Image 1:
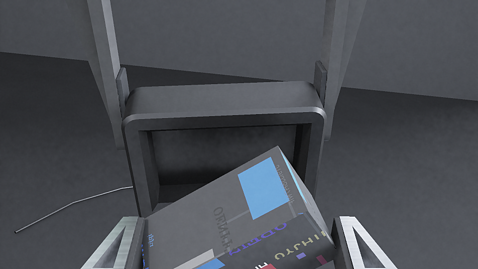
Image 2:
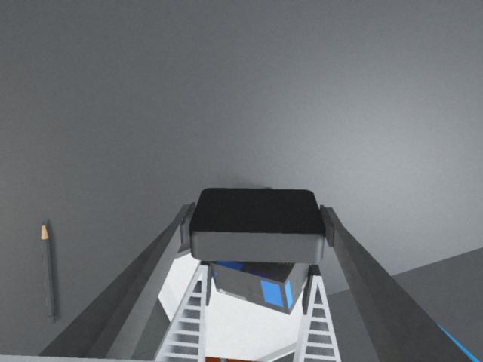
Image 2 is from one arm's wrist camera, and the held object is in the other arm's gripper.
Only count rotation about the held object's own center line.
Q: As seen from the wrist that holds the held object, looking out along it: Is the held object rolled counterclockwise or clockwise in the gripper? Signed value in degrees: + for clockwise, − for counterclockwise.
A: -27
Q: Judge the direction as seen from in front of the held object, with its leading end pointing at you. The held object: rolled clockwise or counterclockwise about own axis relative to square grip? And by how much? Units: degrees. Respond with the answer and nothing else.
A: 27 degrees clockwise
